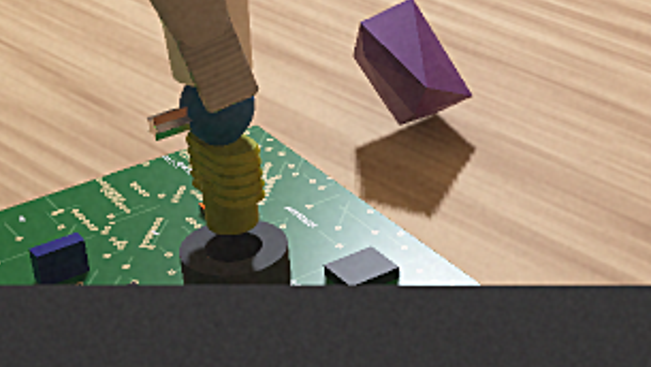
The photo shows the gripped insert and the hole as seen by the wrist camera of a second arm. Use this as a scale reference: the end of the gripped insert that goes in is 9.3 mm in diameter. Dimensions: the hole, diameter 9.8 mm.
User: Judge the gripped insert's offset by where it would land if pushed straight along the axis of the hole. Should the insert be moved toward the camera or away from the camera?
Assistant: toward the camera
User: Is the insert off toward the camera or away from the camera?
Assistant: away from the camera
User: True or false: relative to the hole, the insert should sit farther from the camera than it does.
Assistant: False
